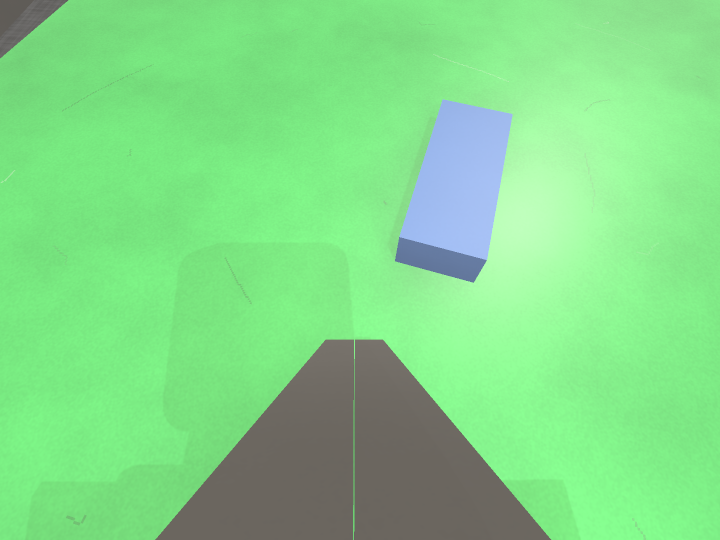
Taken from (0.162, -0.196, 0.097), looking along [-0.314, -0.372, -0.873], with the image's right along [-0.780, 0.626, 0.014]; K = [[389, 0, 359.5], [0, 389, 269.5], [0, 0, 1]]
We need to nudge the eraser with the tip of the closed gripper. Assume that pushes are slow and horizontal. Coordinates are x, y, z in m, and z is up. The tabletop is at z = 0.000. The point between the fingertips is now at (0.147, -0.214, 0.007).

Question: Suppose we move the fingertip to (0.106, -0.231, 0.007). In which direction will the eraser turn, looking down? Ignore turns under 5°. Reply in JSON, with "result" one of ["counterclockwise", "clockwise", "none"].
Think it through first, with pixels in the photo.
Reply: The push goes from (354, 368) to (428, 233).
In the photo, it goes mostly up.
The center of mass is at (456, 183).
The push's line passes through the center of mass.
Pushing up, through the center of mass, slides it with almost no turn.
Answer: {"result": "none"}
